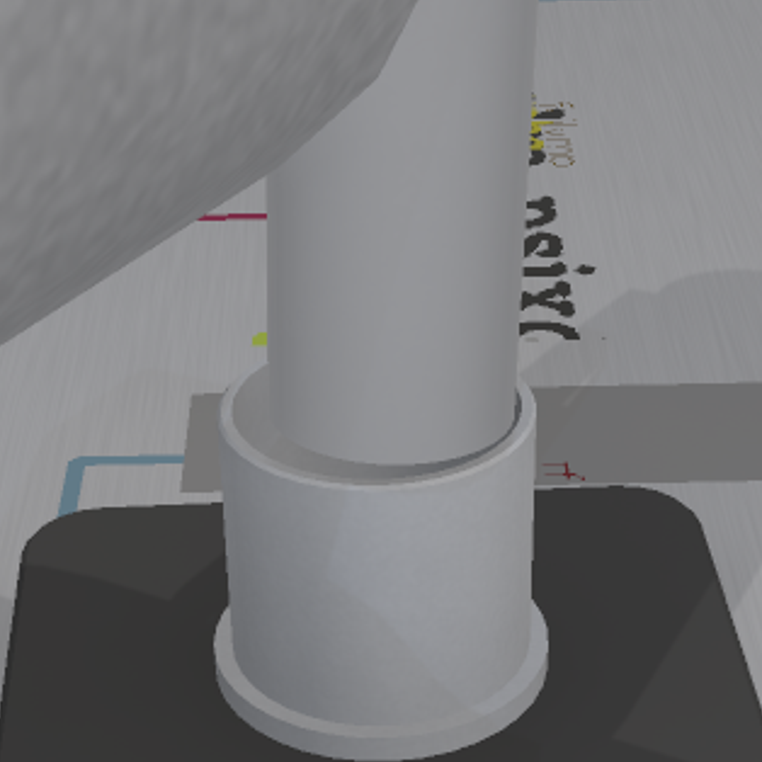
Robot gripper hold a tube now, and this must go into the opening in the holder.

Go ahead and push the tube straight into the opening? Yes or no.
No. Tilt the tube's tail end 2 deg to the left and 4 deg toward the viewer, pivoting on its tip. Move the tube 7.8 mm away from the viewer. Then push it straight in.

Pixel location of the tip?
[391, 409]

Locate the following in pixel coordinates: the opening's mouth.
[376, 404]

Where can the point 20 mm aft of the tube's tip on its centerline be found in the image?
[396, 212]

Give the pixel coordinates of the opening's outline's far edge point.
[375, 337]

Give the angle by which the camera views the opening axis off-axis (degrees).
61

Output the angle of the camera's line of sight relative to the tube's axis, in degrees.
65

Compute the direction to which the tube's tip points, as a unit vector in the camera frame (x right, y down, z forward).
[-0.02, 0.84, 0.54]

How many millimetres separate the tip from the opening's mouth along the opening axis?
3.7 mm

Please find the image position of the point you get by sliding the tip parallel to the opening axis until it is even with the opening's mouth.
[391, 442]
